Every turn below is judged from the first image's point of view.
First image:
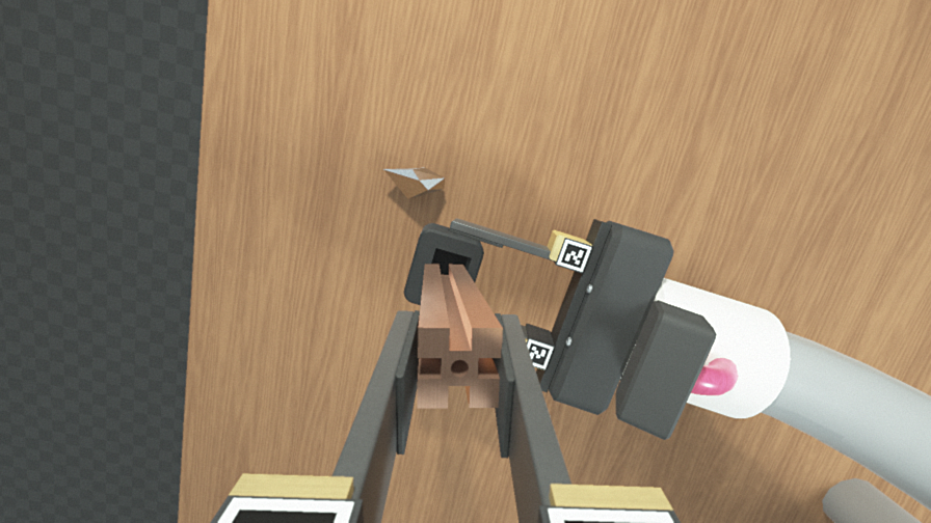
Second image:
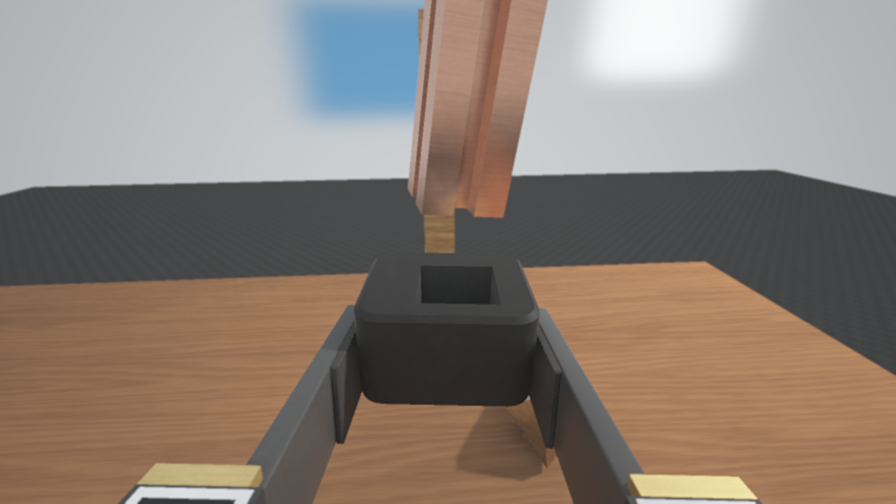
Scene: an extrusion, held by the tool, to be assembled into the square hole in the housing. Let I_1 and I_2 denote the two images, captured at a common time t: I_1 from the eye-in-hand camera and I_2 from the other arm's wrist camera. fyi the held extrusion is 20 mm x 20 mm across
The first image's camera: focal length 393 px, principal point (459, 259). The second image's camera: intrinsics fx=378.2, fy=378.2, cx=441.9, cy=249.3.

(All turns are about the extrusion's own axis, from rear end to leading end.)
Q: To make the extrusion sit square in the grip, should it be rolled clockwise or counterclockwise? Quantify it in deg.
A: 0°
